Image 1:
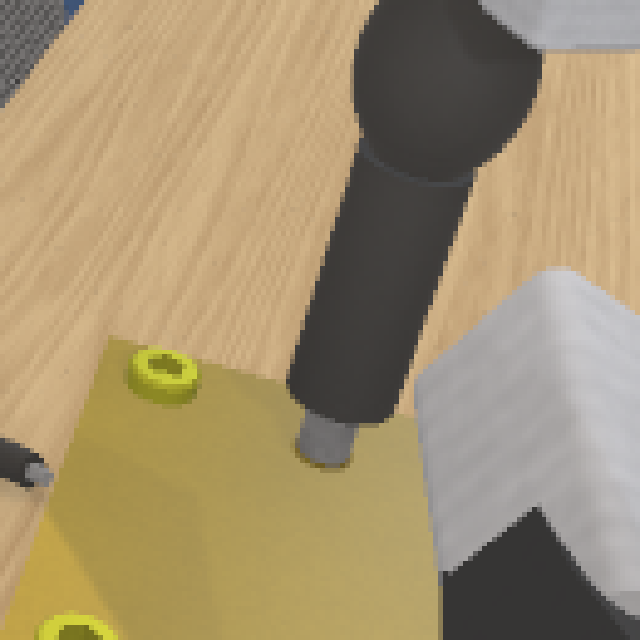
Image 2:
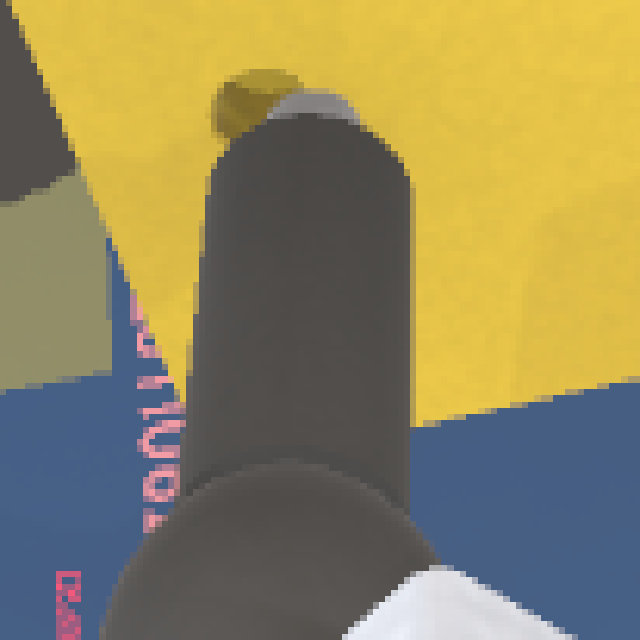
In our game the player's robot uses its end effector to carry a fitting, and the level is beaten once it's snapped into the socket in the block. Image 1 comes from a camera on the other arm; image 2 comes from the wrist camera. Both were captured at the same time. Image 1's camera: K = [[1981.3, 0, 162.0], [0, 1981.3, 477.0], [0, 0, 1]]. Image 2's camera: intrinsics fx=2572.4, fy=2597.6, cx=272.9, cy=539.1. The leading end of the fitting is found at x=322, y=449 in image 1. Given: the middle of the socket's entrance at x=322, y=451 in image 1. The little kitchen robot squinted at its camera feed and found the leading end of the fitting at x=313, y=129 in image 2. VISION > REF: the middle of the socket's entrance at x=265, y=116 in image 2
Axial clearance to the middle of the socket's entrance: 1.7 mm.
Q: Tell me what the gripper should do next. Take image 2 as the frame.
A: Move the fitting 2.2 mm to the left. Then guide it straight in.
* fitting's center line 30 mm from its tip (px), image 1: x=432, y=111
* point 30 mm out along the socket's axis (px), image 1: x=426, y=123
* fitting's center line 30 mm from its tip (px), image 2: x=287, y=608
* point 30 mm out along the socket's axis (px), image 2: x=250, y=584
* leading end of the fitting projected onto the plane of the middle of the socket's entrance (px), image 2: x=314, y=108
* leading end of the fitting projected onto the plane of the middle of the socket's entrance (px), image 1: x=317, y=465

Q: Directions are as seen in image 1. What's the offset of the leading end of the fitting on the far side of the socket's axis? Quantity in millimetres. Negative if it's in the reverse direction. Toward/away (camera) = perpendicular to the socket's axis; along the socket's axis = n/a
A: -2.3
